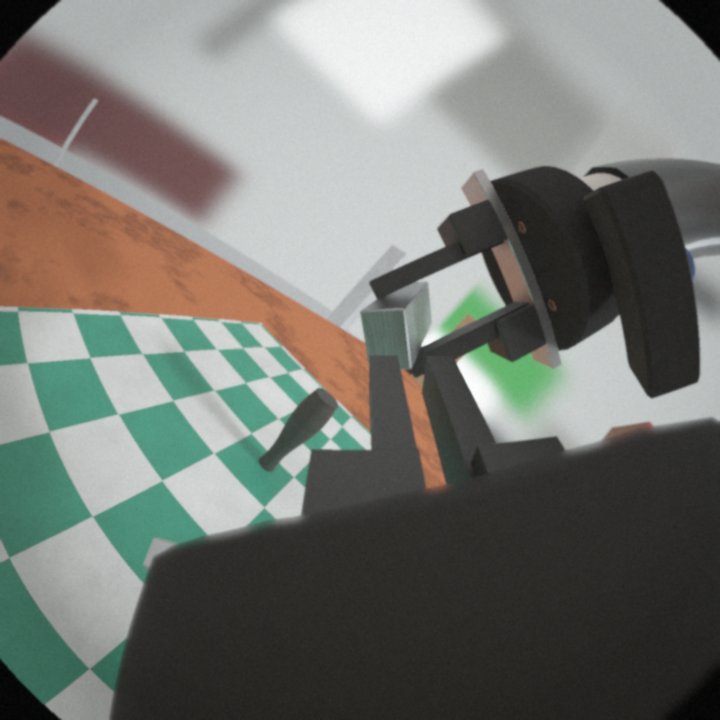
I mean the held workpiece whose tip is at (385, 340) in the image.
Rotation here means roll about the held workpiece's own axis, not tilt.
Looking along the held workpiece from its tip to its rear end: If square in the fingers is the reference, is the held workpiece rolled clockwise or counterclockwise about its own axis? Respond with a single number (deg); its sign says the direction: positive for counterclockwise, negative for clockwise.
-20
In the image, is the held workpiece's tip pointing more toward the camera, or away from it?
toward
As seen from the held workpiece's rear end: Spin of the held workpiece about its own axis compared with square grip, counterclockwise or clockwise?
counterclockwise
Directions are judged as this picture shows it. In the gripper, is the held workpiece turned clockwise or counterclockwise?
clockwise
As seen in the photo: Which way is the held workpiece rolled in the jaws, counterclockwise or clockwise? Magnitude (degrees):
20° clockwise
